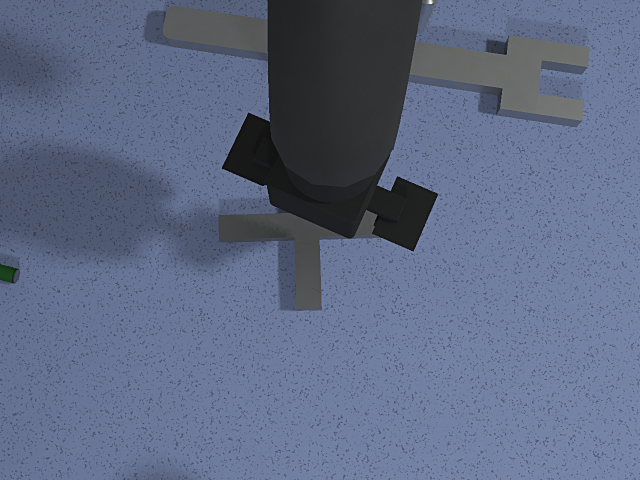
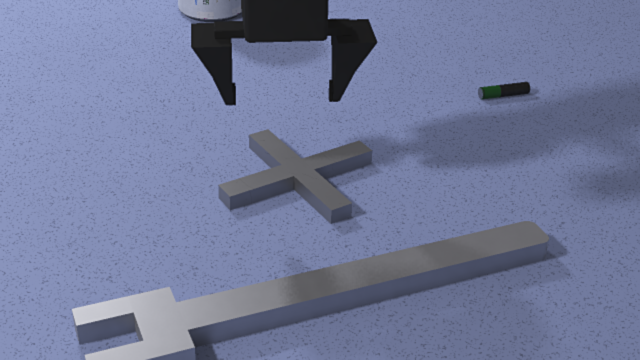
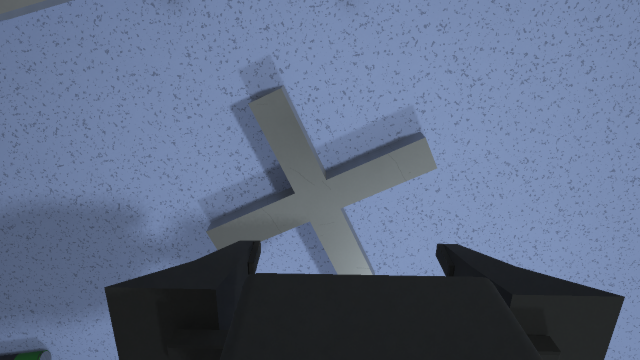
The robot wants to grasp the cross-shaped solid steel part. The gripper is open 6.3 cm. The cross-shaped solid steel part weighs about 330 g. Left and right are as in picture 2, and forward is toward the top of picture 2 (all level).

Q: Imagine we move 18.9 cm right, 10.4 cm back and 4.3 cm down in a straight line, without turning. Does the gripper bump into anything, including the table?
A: No
